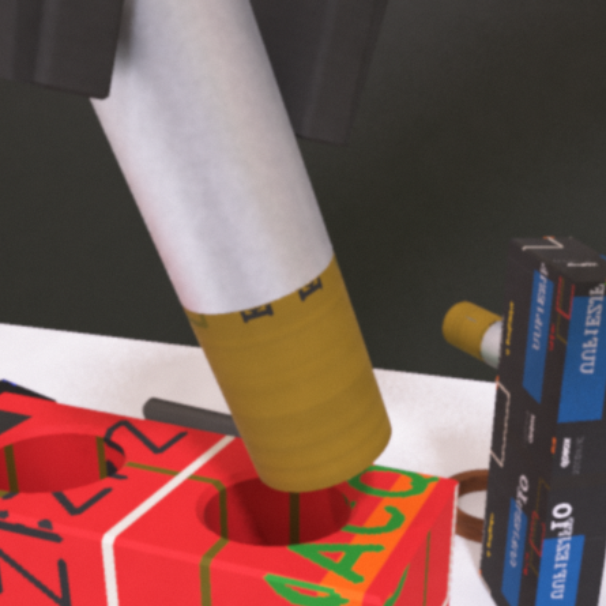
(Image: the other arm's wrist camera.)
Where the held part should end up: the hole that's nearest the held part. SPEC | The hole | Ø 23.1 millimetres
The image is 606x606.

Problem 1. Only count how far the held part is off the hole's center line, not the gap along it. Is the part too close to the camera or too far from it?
Too close
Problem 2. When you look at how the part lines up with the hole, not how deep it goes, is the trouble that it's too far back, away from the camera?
No
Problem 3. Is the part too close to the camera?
Yes.
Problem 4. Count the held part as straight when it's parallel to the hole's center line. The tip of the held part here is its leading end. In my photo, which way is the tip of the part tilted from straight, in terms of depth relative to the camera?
Away from the camera
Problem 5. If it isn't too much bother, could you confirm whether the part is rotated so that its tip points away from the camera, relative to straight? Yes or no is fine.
Yes
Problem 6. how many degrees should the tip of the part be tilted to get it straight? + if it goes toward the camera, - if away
+7°
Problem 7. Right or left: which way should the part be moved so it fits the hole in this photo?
left
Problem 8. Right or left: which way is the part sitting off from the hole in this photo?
right
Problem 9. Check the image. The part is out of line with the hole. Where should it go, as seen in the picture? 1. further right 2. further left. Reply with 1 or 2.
2
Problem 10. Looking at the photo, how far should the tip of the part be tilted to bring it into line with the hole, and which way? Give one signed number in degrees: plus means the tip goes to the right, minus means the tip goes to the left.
-19°
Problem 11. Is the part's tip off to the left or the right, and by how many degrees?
The right, 19°
